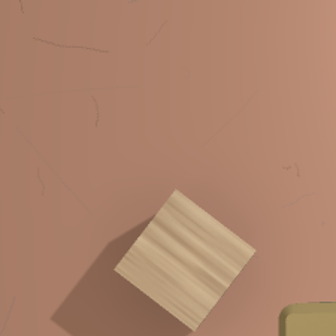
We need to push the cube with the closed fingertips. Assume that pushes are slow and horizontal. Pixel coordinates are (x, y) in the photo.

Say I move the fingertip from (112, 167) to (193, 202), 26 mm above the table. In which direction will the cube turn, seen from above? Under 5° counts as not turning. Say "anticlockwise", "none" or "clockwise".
clockwise
